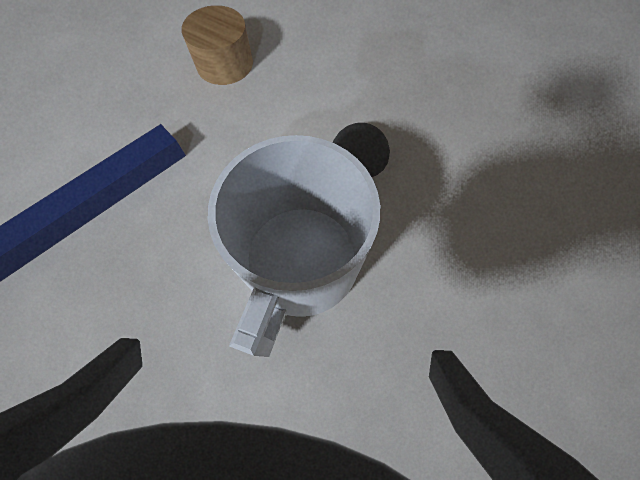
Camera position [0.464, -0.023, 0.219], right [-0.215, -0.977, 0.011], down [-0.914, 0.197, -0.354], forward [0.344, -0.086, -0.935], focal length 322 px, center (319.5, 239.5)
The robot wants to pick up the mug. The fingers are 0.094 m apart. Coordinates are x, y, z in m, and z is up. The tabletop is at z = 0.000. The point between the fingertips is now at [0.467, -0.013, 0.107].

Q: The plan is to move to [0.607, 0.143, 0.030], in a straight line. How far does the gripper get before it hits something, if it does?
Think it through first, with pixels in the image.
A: Path of the gripper's tip: [285, 359] to [23, 193]
Height above the table: 0.107 m to 0.030 m
After 0.067 m, a finger hits the mug at [290, 290].
Answer: About 0.067 m
